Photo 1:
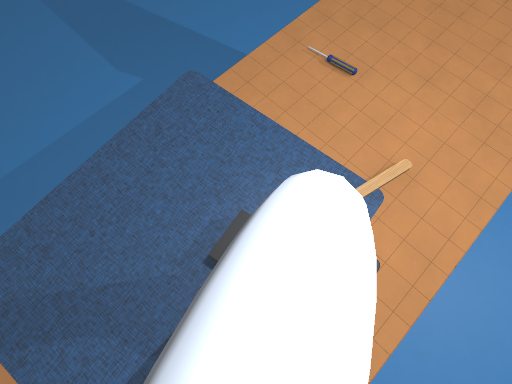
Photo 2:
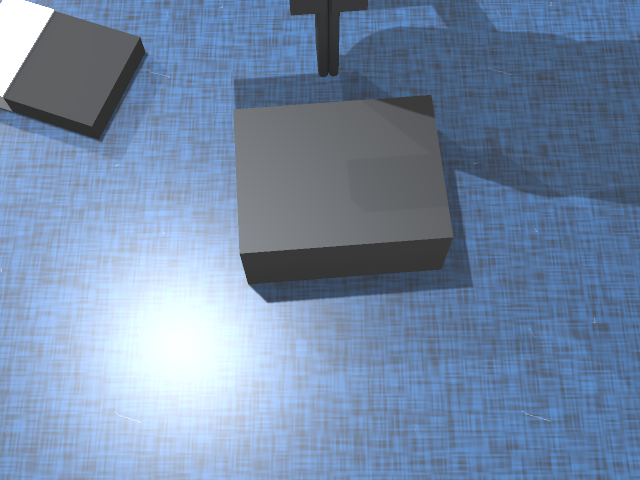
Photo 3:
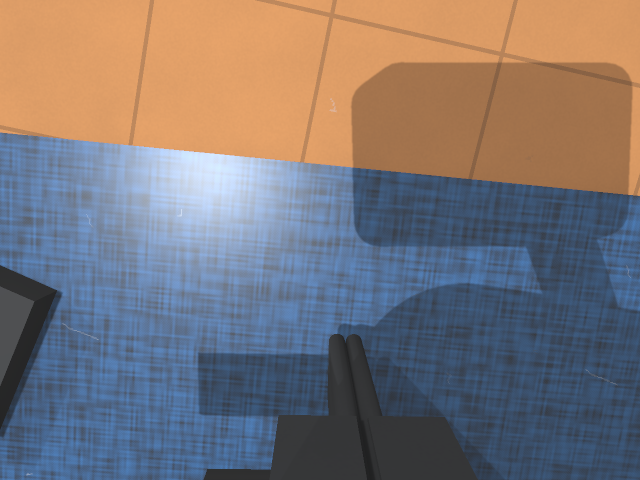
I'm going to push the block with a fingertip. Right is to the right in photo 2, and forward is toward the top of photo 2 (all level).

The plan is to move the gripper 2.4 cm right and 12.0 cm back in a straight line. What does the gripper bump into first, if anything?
The block
